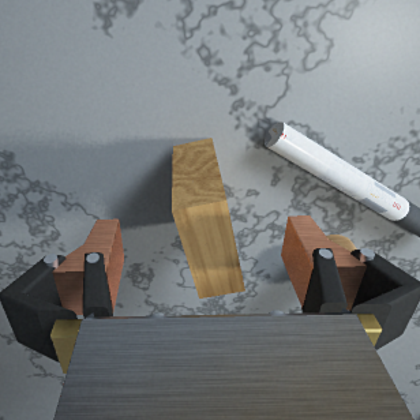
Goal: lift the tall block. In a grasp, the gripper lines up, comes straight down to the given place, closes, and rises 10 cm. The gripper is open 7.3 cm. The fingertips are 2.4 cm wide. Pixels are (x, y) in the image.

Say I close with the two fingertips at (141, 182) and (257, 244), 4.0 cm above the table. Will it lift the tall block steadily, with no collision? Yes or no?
Yes
